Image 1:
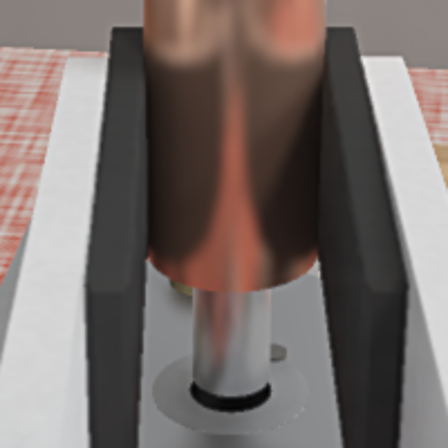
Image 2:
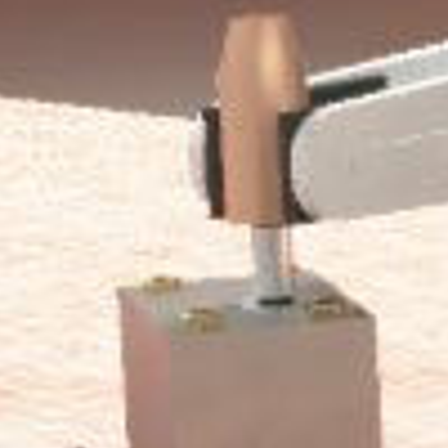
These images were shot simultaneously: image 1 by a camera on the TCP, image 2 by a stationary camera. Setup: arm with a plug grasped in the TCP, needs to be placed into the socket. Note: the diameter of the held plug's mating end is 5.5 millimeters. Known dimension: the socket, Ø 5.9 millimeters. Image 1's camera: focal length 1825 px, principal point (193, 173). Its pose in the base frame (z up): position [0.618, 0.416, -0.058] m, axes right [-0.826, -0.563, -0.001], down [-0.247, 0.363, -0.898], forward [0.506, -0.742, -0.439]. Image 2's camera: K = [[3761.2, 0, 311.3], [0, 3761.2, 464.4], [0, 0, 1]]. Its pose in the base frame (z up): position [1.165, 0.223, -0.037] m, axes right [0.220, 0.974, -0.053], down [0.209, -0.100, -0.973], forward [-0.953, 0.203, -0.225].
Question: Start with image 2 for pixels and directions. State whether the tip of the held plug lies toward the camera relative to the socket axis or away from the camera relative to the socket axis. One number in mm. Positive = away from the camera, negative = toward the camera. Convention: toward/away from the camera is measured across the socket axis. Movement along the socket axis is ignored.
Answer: -0.1
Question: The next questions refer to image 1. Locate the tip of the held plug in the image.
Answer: (231, 385)
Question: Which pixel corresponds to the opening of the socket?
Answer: (230, 390)
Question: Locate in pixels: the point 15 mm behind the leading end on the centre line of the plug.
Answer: (232, 198)
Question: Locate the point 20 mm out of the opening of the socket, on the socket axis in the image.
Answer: (233, 137)
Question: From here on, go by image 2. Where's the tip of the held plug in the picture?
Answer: (275, 300)
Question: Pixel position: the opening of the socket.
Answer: (276, 302)
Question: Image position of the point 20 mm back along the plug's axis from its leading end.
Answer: (266, 152)
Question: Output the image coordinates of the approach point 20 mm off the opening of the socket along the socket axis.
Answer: (267, 154)
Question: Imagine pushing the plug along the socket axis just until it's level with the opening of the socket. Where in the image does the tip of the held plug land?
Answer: (275, 302)
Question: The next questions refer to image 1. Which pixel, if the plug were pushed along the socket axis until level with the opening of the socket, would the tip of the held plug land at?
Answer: (231, 389)
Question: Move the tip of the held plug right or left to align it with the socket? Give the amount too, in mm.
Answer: 0.0 mm
